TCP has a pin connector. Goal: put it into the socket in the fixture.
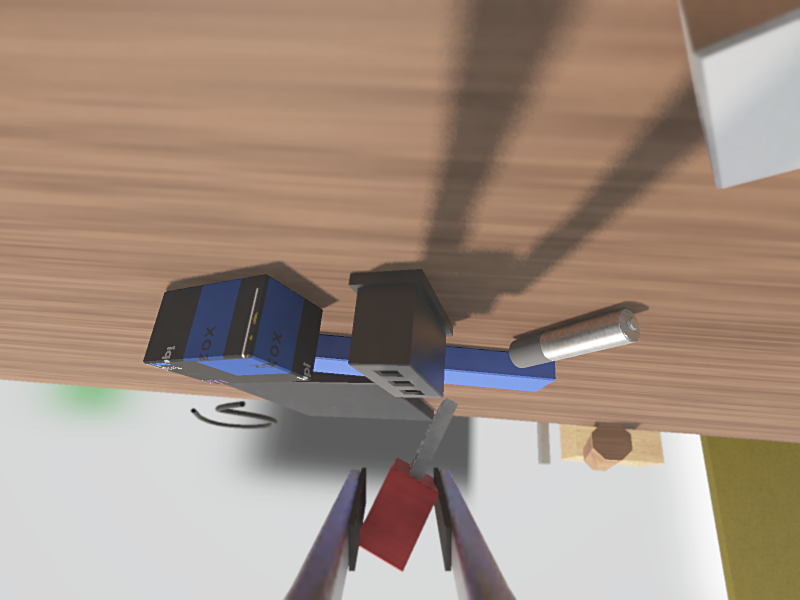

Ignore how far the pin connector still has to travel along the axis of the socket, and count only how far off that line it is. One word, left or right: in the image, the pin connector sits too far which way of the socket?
right
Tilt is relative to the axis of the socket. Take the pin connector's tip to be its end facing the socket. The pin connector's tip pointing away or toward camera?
toward
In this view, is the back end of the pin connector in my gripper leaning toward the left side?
Yes
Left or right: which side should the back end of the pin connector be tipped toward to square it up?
Right
